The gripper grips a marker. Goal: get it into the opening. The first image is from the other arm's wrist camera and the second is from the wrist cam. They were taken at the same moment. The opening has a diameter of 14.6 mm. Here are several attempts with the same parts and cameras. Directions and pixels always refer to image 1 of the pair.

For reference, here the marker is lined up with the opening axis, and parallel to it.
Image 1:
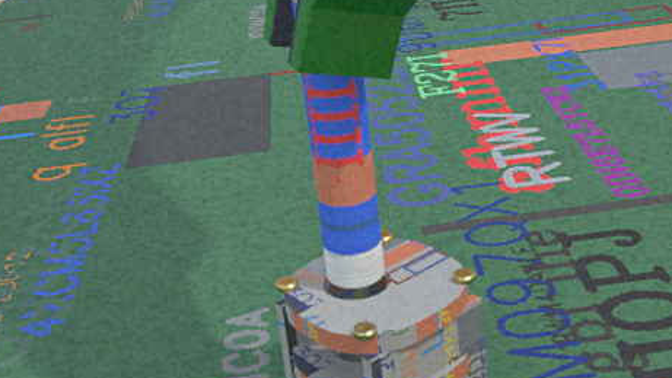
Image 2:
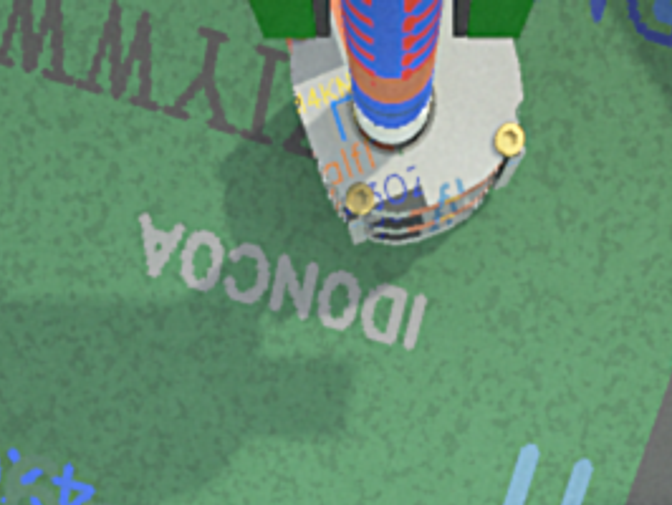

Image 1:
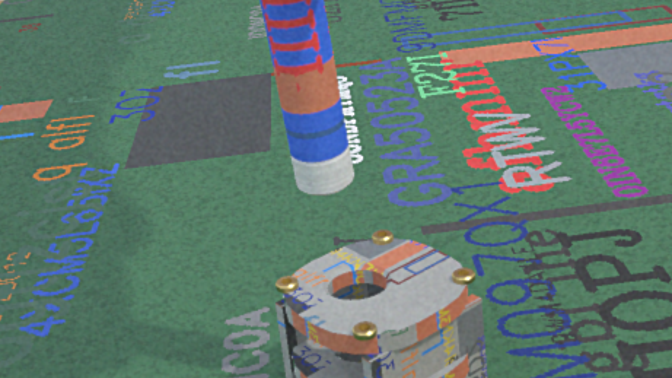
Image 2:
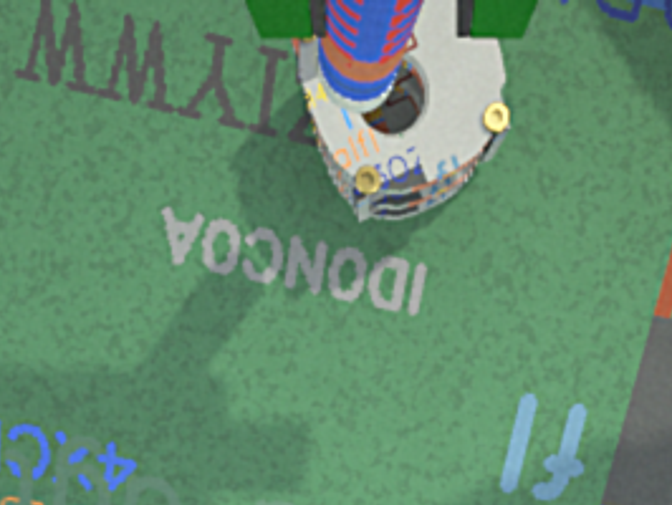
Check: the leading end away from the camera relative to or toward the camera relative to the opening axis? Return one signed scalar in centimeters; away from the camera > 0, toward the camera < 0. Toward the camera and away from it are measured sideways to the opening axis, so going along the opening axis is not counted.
0.61
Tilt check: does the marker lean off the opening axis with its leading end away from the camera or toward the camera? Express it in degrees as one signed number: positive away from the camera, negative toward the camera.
5
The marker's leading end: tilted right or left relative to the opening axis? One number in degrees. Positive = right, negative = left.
3
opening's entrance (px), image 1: (357,281)
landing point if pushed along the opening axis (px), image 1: (337,271)
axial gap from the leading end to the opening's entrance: 2.43 cm

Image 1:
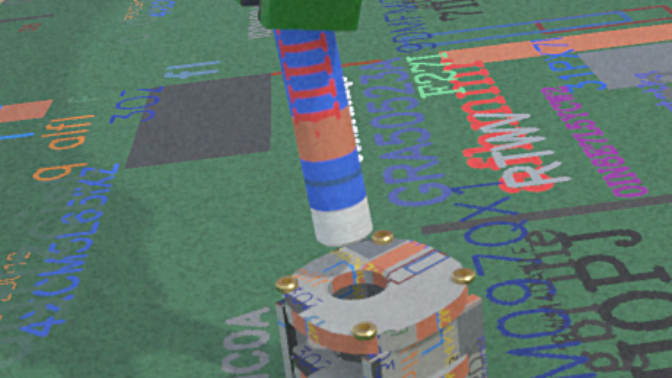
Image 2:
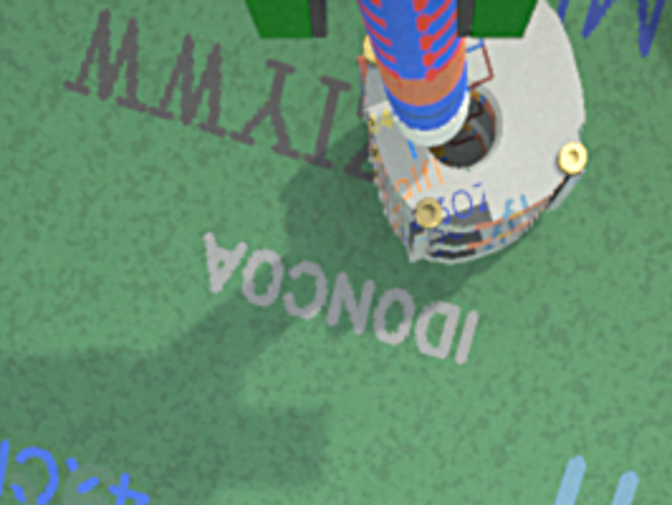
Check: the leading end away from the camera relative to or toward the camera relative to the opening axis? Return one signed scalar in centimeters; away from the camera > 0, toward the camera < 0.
0.62
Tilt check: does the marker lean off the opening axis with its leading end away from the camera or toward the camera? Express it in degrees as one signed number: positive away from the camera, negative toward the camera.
-5
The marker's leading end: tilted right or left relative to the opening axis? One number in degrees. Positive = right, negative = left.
4
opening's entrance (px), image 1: (357,281)
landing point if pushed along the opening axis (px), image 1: (349,269)
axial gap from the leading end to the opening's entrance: 0.94 cm

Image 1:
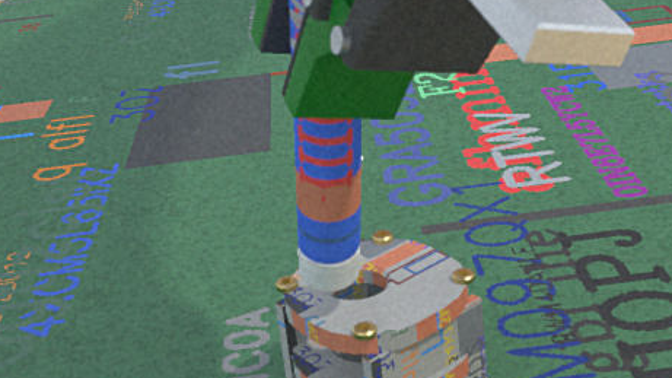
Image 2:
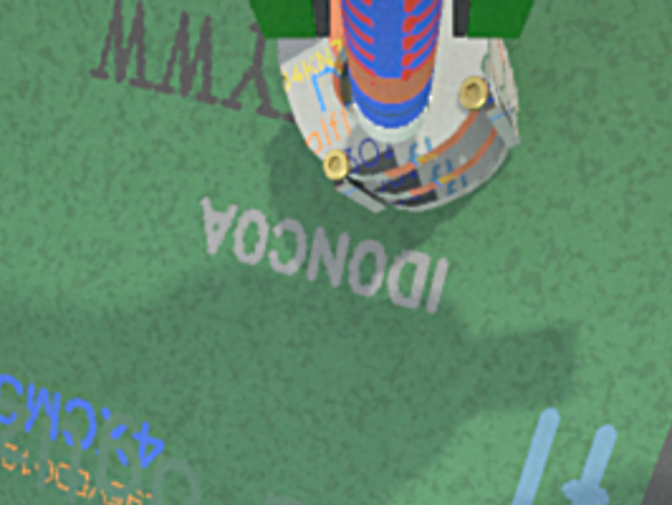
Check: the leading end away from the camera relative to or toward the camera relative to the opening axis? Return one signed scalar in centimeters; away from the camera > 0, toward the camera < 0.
-1.07
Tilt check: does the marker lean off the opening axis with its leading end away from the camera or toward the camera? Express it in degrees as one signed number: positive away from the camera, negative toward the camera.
17
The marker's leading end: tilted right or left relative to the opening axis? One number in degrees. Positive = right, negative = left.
-5
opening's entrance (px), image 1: (357,281)
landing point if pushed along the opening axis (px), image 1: (334,308)
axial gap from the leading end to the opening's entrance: 0.98 cm

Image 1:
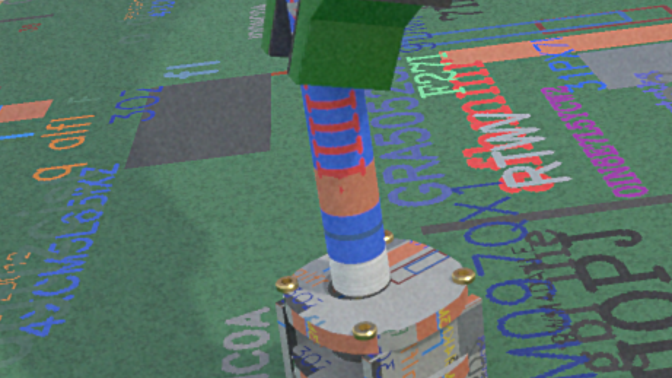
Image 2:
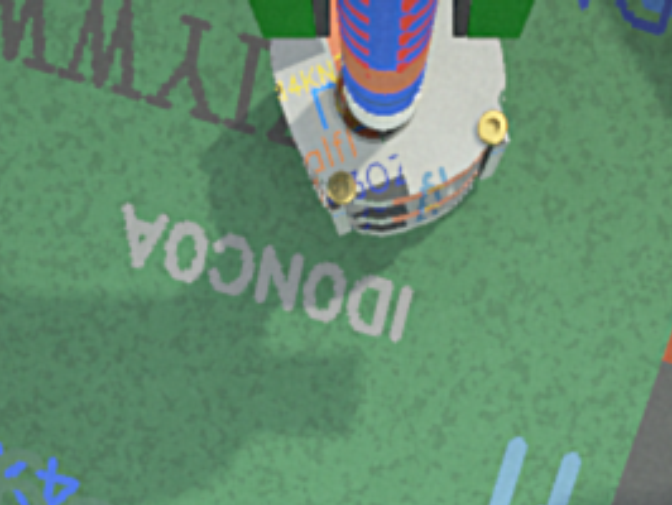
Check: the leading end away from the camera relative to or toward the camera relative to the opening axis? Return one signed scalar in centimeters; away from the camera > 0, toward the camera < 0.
-0.15
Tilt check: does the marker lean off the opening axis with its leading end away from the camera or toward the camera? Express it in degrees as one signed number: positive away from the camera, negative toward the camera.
2
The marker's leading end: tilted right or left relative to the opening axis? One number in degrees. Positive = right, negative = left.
2
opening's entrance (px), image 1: (357,281)
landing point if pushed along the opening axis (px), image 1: (362,284)
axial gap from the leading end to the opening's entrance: 0.04 cm

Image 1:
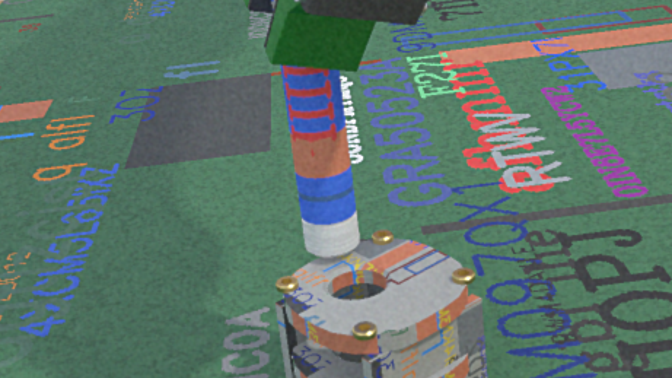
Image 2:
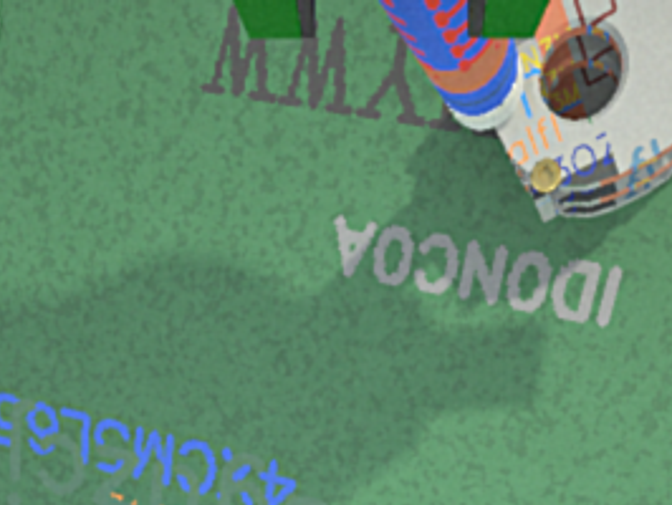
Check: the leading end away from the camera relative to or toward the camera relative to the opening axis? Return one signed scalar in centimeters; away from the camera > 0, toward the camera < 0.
1.59
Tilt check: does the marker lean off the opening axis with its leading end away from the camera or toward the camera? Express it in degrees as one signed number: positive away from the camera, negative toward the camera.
0
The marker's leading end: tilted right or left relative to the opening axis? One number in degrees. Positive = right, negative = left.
0
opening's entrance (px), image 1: (357,281)
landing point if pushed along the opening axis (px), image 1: (333,252)
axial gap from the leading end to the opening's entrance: 0.19 cm
